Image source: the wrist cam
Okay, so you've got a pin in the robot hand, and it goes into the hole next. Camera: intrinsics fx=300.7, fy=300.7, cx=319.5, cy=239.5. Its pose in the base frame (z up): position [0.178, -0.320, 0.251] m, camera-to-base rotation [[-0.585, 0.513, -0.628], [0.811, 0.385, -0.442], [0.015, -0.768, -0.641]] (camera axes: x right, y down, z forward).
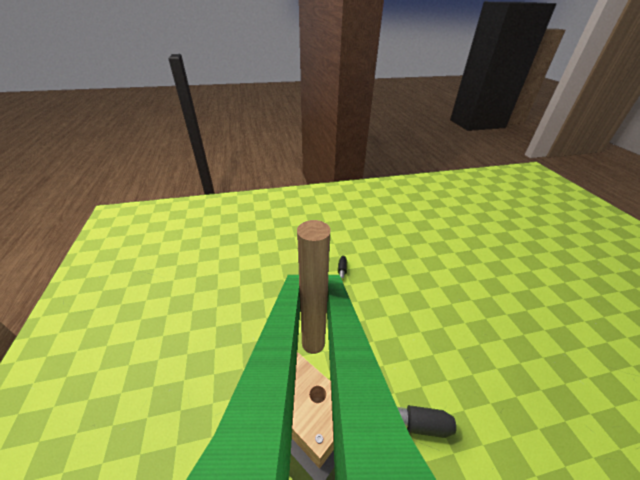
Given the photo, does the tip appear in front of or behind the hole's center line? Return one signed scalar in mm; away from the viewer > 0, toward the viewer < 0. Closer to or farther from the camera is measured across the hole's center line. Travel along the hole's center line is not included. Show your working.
Tip at (313, 343), hole at (317, 394)
Gap along the axis ≈ 66.3 mm
Pushed straight in, it lands at (313, 412)
Its miss has a component of 18.3 px toward the viewer
Scale that way ≈ 1.98 px/mm
Offset = 18.3 / 1.98 = 9.2 mm
=> -9.2
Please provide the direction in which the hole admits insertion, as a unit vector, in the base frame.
[0.00, 0.00, -1.00]
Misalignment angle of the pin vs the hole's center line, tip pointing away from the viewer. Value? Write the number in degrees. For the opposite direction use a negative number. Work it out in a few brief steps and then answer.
If it were straight, the pin would be seen about 31° from end-on
It's seen about 31° from end-on
Its rear end leans 31 - 31 = 0°
=> 0
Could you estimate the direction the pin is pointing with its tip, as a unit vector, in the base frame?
[0.00, 0.00, -1.00]
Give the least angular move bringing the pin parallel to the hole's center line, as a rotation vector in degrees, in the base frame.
[0, 0, 0]
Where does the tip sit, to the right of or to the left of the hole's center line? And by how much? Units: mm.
left, 2.3 mm
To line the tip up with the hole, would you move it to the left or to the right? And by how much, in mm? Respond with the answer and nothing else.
right, 2.3 mm
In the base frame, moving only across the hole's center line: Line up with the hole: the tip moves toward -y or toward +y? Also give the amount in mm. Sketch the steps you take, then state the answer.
Move to the right ≈ 2.3 mm, along [-0.58, 0.81, 0.00]
Move away from the viewer ≈ 9.3 mm, along [-0.81, -0.58, 0.00]
y: 2.3 × 0.81 + 9.3 × -0.58 = -3.5 mm
=> -y, 3.5 mm
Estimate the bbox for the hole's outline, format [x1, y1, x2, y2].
[309, 385, 326, 403]
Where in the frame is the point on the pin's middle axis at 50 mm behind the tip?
(313, 243)
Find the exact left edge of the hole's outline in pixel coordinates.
(309, 394)
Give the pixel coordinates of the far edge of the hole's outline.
(317, 385)
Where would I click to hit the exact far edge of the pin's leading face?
(313, 332)
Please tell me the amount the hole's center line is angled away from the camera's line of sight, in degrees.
23 degrees
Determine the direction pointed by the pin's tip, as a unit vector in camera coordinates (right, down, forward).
[-0.02, 0.77, 0.64]
